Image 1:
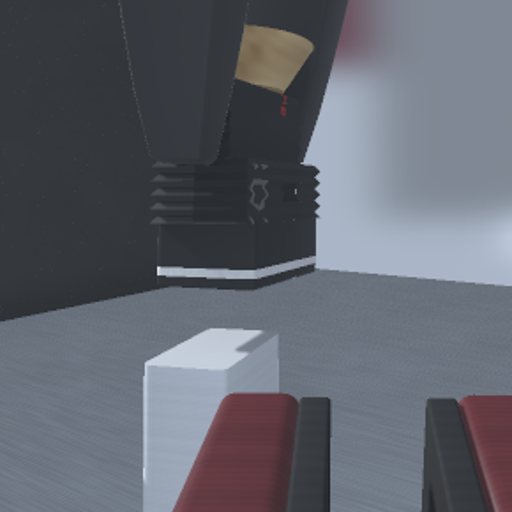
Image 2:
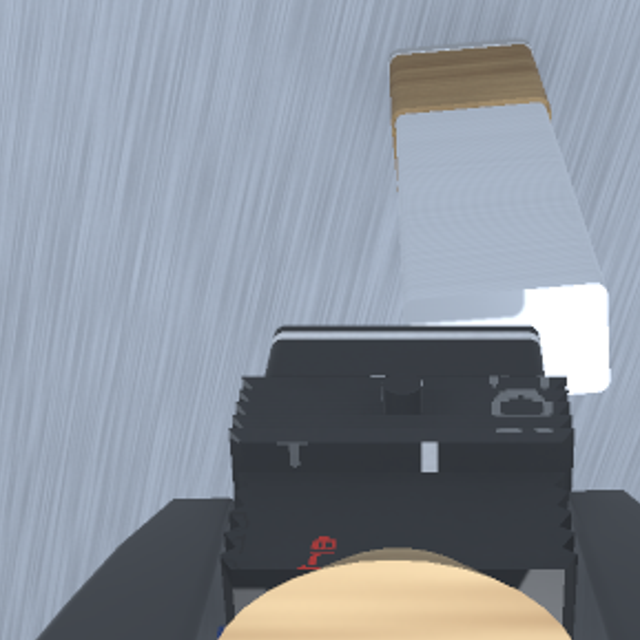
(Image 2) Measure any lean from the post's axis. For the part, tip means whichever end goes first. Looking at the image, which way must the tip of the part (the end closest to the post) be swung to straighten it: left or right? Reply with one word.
left
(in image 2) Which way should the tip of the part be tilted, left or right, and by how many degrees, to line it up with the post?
Left, 2 degrees
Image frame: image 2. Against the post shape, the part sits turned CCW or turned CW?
CW
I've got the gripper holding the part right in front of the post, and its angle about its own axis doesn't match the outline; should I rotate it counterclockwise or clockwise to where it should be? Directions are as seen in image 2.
Rotate it 5° counterclockwise.
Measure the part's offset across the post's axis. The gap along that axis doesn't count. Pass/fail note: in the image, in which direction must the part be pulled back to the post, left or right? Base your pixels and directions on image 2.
Right
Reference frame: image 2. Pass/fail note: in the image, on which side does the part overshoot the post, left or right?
Left
